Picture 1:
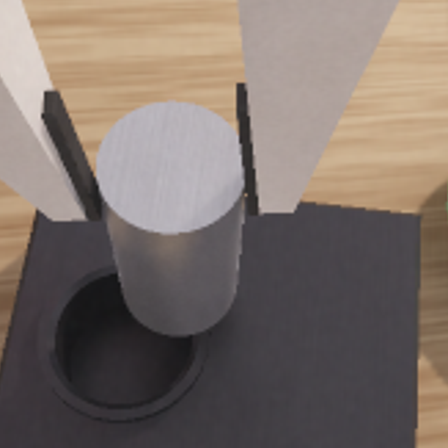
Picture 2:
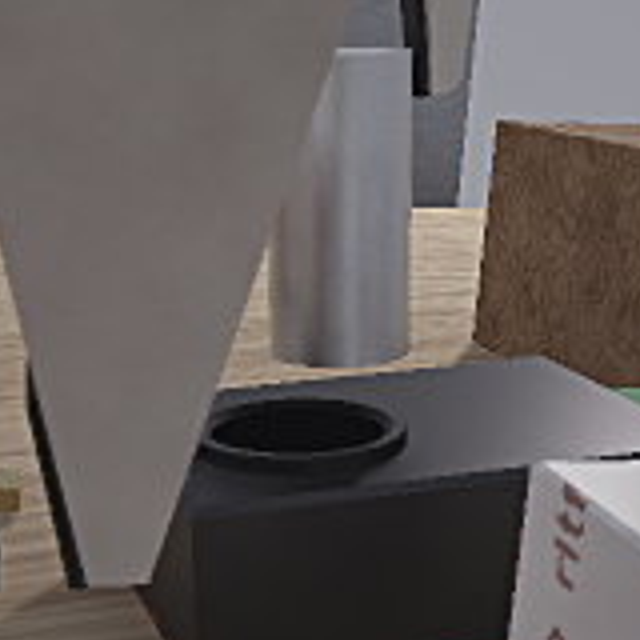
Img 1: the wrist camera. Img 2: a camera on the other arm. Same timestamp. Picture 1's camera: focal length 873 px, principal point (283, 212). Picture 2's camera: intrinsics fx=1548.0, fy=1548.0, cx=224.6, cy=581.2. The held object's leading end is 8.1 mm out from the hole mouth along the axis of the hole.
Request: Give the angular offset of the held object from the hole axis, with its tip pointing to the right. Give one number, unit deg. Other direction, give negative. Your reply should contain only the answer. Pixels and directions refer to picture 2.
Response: 0.0
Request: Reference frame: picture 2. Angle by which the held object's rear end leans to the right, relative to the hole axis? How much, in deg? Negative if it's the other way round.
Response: 0.0
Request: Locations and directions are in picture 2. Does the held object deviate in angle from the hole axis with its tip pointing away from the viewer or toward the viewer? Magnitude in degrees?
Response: toward, 0.8 degrees
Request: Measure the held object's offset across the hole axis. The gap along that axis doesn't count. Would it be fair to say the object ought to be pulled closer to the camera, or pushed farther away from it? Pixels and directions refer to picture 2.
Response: pulled
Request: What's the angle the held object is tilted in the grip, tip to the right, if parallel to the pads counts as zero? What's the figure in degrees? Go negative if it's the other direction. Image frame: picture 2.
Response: -5.6
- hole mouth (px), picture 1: (123, 334)
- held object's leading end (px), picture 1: (179, 281)
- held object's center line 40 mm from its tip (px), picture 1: (172, 177)
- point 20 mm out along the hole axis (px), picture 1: (113, 297)
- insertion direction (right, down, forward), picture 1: [-0.08, 0.43, 0.90]
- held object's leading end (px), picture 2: (339, 351)
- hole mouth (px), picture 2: (297, 424)
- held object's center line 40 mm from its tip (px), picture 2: (338, 77)
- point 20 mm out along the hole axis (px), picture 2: (295, 290)
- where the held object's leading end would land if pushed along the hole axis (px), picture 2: (339, 402)
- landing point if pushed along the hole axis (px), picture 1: (181, 296)
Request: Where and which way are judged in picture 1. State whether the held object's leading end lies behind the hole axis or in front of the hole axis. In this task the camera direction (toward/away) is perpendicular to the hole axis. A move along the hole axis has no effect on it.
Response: behind
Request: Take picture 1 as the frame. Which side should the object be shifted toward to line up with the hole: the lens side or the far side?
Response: the lens side
